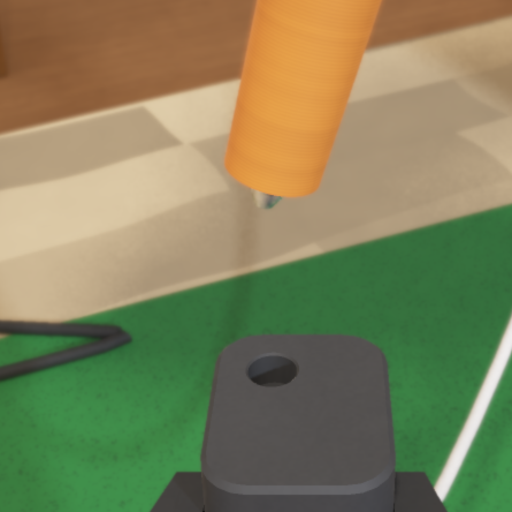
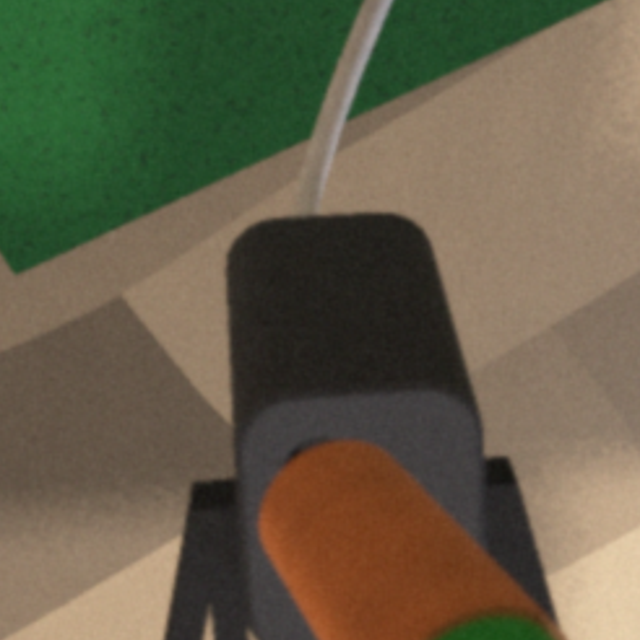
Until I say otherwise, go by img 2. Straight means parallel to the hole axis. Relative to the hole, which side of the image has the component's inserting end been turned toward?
Left
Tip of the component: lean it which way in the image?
Right
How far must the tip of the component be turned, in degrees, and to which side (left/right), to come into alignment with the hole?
15 degrees, right
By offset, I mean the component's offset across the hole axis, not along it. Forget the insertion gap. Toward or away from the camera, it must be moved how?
Away from the camera
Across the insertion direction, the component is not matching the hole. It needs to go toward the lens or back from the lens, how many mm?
Back from the lens, 8.9 mm.
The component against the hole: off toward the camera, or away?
toward the camera
